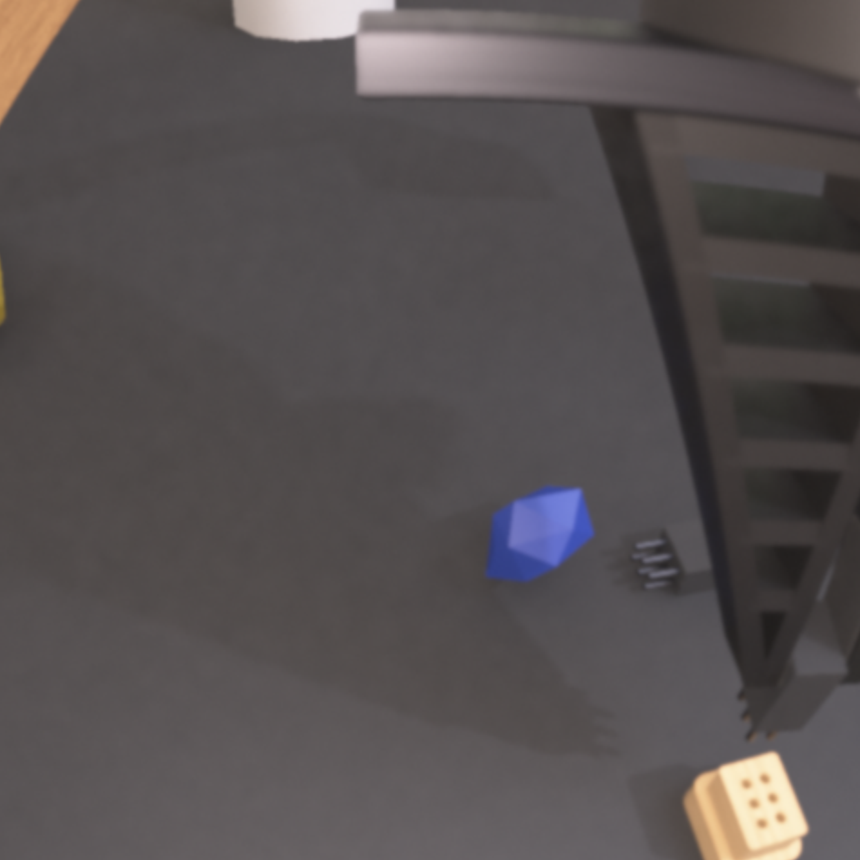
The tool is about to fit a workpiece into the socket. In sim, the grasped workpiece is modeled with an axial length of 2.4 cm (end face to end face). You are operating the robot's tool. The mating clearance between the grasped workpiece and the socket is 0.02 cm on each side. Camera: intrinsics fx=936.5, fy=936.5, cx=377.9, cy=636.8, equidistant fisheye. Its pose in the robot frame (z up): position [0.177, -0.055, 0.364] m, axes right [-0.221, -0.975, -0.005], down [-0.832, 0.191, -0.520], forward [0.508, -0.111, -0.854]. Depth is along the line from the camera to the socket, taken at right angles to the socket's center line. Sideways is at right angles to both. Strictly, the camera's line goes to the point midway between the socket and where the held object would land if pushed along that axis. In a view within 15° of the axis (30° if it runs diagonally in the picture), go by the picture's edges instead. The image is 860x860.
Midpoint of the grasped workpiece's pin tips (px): [755, 717]
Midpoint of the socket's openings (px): [763, 800]
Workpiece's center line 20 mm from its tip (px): [801, 651]
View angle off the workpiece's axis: 34°
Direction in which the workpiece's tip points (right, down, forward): [0.02, 0.52, 0.86]
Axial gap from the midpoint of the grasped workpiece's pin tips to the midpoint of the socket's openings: 0.0080 m
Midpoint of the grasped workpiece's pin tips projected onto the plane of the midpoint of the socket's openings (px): [738, 739]
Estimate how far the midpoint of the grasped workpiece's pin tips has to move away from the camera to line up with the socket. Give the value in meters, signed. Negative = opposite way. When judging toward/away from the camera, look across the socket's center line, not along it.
-0.0056
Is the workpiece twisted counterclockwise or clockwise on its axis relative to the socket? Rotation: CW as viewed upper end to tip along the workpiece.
Clockwise
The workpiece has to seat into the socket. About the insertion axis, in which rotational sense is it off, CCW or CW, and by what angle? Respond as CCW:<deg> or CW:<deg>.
CW:12
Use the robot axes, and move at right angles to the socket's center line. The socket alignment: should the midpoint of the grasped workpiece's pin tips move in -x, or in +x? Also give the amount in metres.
-x, 0.0111 m
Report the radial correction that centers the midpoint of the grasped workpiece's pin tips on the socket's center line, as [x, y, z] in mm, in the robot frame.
[-11.1, 0.0, 0.0]
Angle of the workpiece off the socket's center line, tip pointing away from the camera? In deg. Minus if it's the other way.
+1
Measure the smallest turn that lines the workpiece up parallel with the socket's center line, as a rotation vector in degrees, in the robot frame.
[1, 0, 0]
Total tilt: 1°
